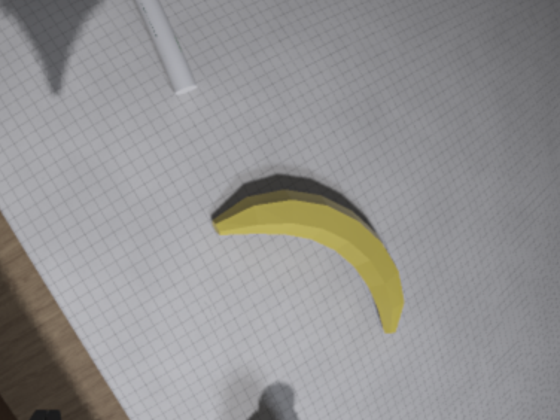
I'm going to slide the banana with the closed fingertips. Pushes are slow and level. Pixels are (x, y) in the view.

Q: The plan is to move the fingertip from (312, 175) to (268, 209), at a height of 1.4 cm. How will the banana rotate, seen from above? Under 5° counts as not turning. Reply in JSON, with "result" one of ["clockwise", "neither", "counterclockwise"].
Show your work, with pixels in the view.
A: In the view, it goes mostly left.
The center of mass is at (337, 243).
The push's line passes above the center of mass.
Pushing left, above the center of mass, turns it counterclockwise.
Answer: {"result": "counterclockwise"}
